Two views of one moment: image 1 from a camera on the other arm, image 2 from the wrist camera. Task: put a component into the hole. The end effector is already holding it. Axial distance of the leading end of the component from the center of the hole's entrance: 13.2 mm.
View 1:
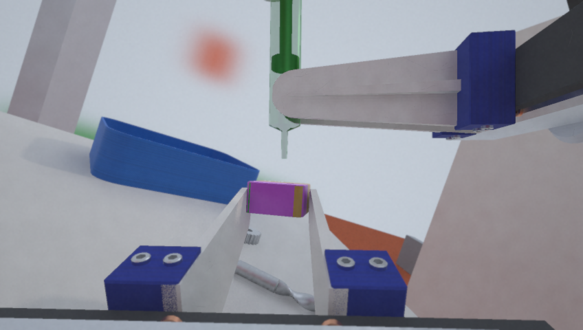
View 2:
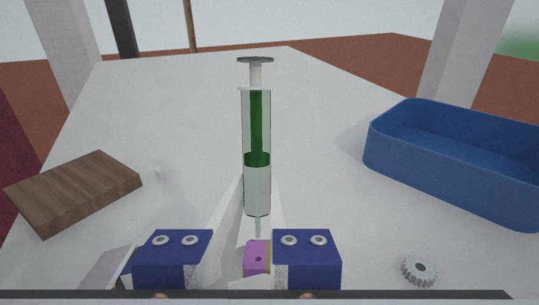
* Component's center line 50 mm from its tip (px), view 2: [256, 160]
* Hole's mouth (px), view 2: [258, 258]

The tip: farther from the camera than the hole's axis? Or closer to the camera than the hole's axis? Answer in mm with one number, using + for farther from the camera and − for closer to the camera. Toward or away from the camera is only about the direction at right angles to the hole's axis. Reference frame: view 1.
1

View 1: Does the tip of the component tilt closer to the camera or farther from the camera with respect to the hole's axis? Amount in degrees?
0°
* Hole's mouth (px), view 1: [289, 183]
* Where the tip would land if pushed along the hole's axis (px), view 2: [258, 255]
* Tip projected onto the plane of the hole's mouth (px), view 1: [282, 183]

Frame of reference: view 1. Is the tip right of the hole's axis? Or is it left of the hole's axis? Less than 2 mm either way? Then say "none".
Left

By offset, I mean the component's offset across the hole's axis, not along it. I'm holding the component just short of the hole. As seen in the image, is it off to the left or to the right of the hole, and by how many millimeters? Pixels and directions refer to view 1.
To the left, 4 mm
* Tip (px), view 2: [258, 237]
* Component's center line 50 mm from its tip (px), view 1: [285, 65]
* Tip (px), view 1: [284, 158]

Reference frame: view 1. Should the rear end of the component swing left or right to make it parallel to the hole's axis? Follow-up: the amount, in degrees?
Right, 3°
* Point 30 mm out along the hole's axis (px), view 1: [293, 127]
